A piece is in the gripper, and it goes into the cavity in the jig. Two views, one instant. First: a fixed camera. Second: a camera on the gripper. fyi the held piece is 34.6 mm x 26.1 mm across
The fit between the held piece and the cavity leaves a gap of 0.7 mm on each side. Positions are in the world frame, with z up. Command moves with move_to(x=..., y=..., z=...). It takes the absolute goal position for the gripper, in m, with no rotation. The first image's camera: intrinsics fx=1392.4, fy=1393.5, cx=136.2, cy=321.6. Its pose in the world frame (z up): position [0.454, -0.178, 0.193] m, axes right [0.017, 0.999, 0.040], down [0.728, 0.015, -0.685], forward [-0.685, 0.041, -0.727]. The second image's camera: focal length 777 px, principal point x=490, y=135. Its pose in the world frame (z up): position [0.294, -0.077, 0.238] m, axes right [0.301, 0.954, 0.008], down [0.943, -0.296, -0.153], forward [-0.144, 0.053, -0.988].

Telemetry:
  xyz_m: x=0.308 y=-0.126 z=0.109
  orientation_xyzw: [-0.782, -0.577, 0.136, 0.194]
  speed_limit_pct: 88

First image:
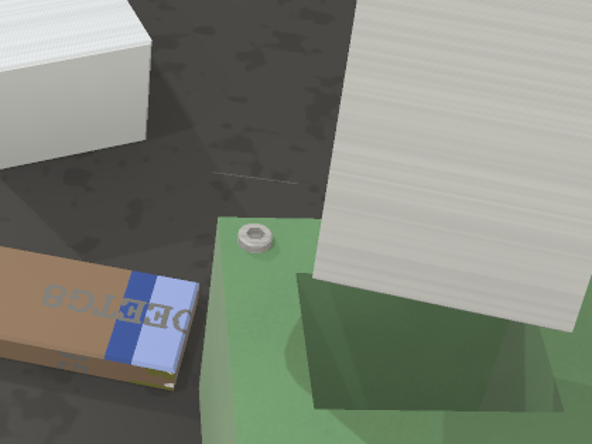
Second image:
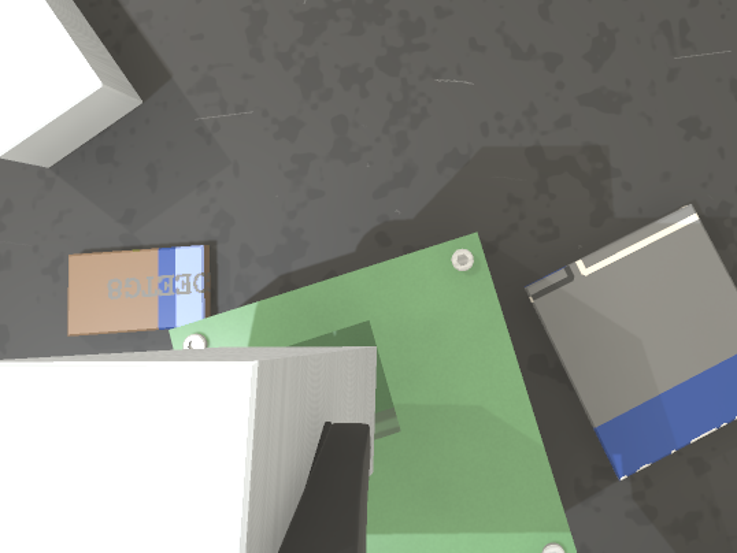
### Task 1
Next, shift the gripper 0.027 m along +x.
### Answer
move_to(x=0.335, y=-0.126, z=0.109)
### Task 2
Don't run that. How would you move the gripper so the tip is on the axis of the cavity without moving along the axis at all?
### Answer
move_to(x=0.309, y=-0.126, z=0.109)
